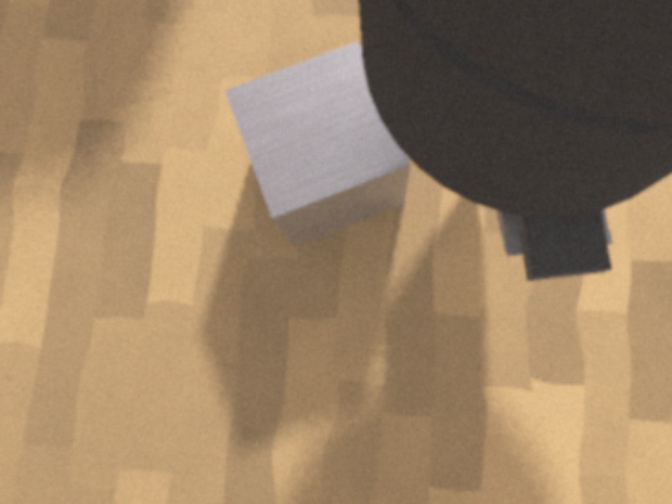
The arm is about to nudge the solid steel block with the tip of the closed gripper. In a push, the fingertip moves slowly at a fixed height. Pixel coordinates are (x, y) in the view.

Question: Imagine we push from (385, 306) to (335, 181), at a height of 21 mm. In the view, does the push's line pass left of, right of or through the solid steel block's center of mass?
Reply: Through it

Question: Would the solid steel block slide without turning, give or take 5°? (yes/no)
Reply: yes
